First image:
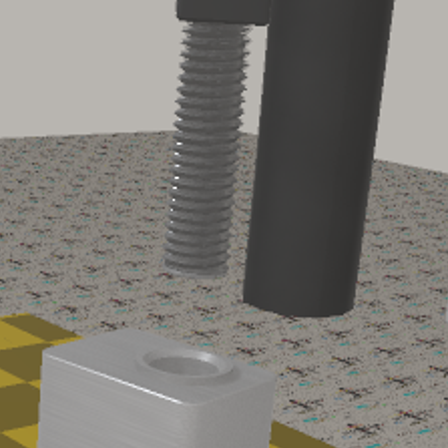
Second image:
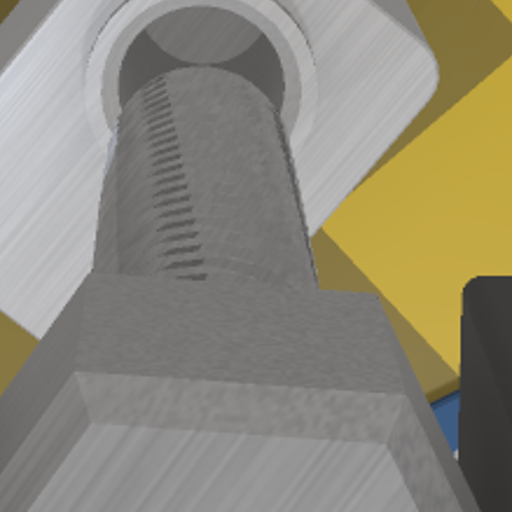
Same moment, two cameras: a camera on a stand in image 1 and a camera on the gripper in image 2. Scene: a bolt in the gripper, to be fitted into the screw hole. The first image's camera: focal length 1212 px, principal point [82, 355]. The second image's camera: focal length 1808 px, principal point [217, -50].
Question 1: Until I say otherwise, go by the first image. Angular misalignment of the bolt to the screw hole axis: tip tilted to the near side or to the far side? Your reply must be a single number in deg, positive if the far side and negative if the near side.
1

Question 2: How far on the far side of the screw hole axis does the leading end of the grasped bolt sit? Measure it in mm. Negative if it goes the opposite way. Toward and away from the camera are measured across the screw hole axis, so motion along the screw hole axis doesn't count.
0.0
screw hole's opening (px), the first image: [184, 361]
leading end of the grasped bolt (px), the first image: [194, 270]
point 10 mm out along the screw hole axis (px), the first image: [187, 329]
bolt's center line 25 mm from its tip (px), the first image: [202, 186]
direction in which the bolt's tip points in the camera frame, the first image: [-0.06, 0.94, 0.33]
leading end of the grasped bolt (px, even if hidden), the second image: [199, 150]
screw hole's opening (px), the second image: [201, 91]
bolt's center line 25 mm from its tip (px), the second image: [201, 223]
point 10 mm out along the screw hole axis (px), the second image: [200, 112]
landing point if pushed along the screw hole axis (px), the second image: [201, 88]
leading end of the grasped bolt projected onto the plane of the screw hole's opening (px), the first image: [185, 361]

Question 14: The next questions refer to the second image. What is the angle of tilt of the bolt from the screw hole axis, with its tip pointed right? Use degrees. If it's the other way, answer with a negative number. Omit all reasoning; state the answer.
-1
